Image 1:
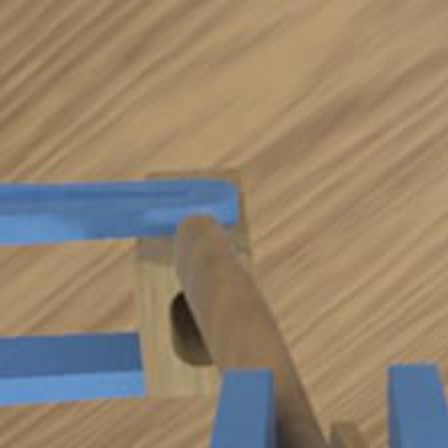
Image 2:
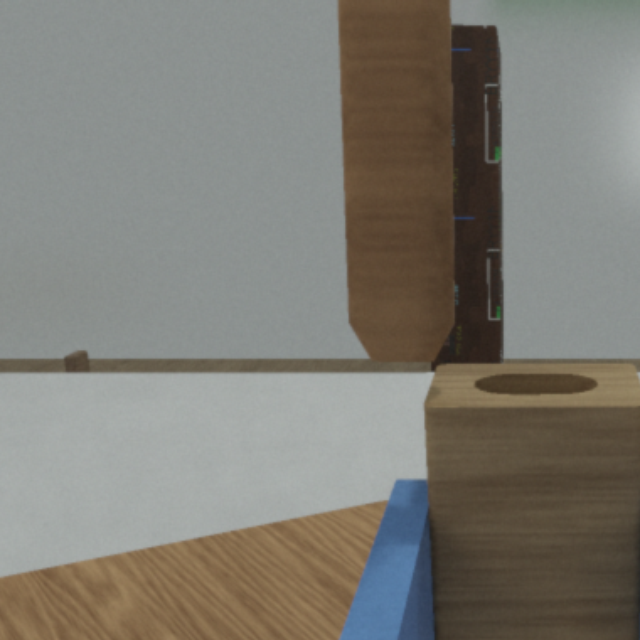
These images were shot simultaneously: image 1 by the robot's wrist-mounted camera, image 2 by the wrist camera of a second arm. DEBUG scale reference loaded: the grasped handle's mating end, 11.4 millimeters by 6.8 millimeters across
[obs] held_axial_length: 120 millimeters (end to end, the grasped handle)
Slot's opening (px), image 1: (199,327)
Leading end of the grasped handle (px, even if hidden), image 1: (194,242)
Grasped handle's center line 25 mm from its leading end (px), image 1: (224,300)
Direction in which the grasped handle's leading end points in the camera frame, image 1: [-0.24, -0.42, 0.88]
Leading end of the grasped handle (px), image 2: (402,360)
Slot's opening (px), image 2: (536,383)
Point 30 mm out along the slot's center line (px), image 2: (534,86)
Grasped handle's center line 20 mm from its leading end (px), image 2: (398,166)
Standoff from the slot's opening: 2.5 mm
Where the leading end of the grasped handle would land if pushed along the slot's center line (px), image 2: (404,383)
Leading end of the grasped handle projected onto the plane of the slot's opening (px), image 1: (194,237)
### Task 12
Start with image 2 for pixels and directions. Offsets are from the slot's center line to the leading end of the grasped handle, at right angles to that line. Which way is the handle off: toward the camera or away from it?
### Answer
Away from the camera, 1.4 mm.
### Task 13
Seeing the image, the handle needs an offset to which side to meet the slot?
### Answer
The right
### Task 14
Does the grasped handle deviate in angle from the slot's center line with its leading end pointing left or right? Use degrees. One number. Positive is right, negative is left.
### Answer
-1
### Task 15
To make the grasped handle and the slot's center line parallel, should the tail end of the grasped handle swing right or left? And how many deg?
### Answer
1° left
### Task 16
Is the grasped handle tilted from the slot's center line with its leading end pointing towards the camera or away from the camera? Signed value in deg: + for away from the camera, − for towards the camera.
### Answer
-8
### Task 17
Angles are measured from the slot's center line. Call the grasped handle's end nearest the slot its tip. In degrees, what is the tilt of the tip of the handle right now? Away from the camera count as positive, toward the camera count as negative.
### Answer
-8°
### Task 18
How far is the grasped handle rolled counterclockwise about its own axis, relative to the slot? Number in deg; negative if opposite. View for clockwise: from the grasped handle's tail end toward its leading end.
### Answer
-8
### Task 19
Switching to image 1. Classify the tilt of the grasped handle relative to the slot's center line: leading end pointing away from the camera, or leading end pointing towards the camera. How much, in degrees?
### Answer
0°
